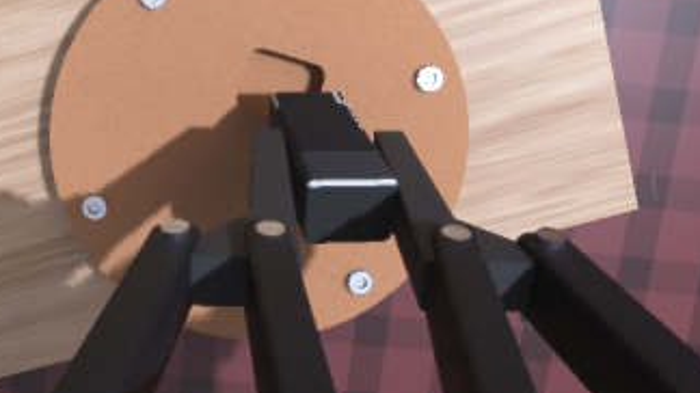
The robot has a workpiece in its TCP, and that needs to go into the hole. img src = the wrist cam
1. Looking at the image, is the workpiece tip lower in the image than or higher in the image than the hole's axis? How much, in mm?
Lower, 6.1 mm

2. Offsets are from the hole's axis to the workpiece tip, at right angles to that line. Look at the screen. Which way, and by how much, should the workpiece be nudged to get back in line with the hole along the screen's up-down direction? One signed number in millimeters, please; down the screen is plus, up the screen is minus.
-6.1 mm

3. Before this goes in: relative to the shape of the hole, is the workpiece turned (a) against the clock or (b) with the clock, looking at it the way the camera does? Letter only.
a

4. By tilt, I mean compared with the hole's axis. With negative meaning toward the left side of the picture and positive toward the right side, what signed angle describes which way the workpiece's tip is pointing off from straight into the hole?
-4.9°

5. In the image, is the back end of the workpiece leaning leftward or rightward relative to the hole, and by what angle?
Rightward, 4.9°

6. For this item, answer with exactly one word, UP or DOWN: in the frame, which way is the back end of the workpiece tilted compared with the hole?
DOWN

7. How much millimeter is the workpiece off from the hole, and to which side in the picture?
5.0 mm to the right

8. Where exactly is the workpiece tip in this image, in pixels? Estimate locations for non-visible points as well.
[305, 118]

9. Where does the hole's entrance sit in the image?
[280, 87]

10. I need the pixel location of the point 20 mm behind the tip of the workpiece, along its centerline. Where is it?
[322, 154]

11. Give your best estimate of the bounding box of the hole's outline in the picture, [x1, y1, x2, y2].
[233, 45, 328, 129]

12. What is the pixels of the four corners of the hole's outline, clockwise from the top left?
[252, 45], [328, 68], [309, 129], [233, 106]

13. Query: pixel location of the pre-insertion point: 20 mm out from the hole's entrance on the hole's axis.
[287, 97]

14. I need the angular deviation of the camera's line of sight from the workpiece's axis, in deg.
24.8 deg

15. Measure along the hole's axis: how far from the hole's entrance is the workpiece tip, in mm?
Hard to tell from nearly end-on: probably 4 to 26 mm. A side view would settle it.

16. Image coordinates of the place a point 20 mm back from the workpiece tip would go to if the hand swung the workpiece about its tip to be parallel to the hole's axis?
[315, 132]

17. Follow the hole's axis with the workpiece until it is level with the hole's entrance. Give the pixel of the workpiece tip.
[301, 112]

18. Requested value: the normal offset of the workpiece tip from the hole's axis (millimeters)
7.9 mm
